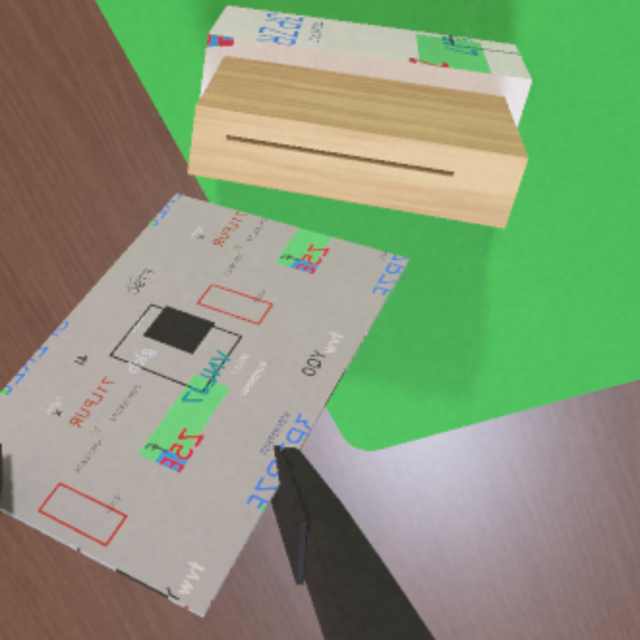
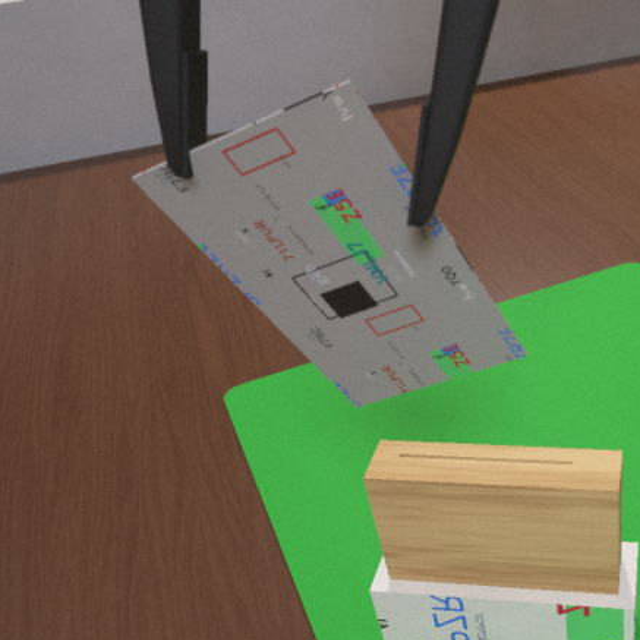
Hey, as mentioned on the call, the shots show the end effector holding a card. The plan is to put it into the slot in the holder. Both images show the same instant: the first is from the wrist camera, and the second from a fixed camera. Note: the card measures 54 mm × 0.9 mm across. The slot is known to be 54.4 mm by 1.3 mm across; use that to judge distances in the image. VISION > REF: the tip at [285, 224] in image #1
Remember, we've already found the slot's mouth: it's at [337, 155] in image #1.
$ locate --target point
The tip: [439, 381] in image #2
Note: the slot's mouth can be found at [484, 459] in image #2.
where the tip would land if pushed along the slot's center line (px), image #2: [453, 468]
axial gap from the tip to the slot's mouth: 3.26 cm
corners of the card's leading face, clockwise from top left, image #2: [361, 404], [522, 355], [523, 357], [360, 406]
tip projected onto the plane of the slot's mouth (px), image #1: [297, 168]
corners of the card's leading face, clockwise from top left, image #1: [182, 194], [402, 256], [402, 259], [182, 197]
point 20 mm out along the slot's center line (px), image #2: [477, 407]

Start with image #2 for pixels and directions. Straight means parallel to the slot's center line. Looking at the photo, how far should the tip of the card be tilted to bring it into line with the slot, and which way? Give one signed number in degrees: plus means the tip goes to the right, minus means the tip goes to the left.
-22°

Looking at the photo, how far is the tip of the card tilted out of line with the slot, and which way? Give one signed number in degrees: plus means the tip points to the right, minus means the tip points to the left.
22°

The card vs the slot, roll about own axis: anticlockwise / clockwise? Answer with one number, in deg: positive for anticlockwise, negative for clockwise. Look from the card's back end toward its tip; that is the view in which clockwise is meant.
6

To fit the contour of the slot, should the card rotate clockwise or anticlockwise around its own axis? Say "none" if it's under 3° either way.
clockwise
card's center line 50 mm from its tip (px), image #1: [168, 384]

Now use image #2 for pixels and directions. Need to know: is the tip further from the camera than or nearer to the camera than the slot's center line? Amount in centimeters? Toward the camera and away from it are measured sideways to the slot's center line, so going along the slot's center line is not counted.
nearer, 0.23 cm

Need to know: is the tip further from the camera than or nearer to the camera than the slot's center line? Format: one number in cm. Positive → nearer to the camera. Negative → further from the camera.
0.23

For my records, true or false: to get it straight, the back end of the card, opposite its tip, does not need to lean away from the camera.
False
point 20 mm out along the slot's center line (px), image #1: [333, 187]

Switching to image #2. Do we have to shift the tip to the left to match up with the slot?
no
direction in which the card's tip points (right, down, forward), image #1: [0.54, -0.62, 0.57]

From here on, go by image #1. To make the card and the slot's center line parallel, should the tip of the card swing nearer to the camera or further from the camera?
further

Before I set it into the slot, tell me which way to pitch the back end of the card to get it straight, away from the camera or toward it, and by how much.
Toward the camera by 17°
